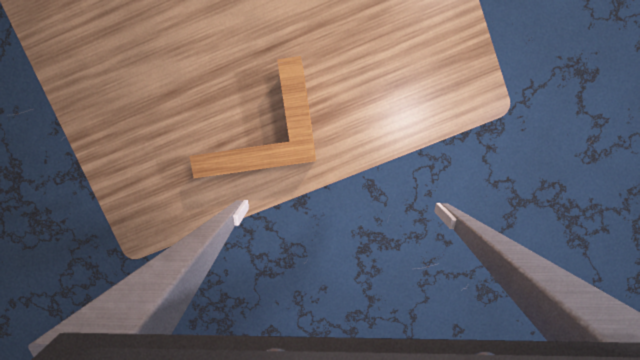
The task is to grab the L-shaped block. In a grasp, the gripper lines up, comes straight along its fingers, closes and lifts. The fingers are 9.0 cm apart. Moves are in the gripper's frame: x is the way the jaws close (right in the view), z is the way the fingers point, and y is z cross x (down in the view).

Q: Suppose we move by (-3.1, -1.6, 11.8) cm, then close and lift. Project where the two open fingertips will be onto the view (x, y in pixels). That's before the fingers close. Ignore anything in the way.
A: (250, 130) and (348, 131)

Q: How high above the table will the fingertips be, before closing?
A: 0.8 cm

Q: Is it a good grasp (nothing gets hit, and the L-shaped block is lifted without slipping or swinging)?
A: Yes

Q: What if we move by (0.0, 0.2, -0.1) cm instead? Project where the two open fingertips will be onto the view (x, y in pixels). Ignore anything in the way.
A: (248, 208) and (434, 211)

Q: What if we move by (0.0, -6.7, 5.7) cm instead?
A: (265, 62) and (413, 64)

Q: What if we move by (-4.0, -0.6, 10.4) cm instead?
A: (236, 144) and (338, 145)

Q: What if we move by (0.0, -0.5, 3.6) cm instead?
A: (264, 171) and (410, 173)
